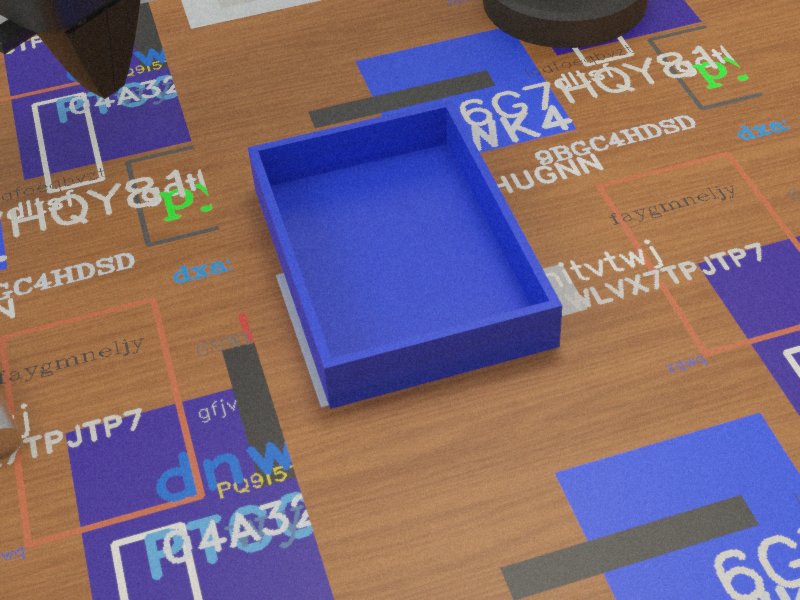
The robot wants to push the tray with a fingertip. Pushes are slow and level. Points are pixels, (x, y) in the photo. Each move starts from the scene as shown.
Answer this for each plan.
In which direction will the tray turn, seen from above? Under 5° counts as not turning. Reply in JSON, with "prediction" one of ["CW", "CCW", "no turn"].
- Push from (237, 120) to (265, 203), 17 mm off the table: {"prediction": "CCW"}
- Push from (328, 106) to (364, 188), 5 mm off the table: {"prediction": "no turn"}
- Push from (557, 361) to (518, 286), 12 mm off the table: {"prediction": "CCW"}
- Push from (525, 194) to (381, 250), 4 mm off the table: {"prediction": "CCW"}
